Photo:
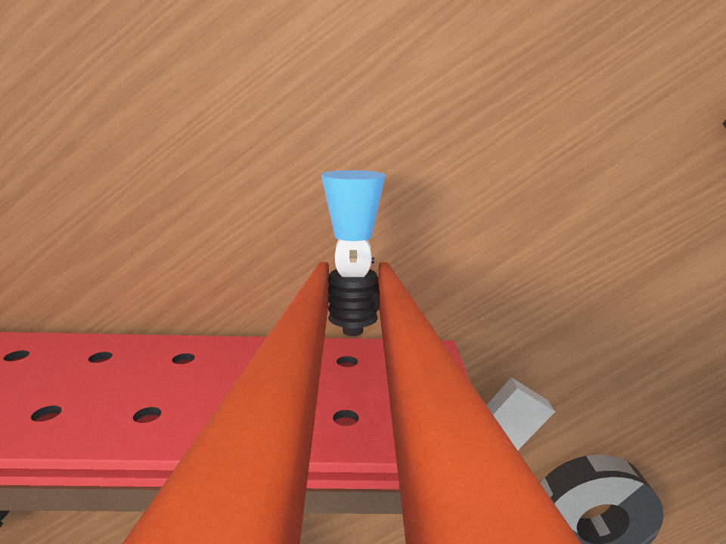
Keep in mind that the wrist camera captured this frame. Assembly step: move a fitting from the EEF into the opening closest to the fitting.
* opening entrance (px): (347, 361)
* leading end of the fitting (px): (353, 331)
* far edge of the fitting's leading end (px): (353, 327)
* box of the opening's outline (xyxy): [336, 356, 357, 367]
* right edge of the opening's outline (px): (358, 361)
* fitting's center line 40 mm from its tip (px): (353, 207)
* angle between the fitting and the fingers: 90 degrees
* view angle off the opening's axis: 59 degrees
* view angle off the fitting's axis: 64 degrees
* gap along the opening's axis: 11.6 mm
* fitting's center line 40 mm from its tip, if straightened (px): (356, 208)
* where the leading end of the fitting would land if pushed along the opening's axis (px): (352, 363)
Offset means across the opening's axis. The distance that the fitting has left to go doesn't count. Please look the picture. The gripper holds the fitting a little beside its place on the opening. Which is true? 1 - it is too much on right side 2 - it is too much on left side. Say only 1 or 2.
1
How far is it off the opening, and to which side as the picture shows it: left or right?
1.6 mm to the right
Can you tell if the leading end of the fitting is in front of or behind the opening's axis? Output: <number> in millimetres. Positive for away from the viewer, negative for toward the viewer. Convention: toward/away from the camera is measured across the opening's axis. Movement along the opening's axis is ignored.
-1.3
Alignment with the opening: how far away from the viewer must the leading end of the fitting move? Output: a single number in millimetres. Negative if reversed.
1.3
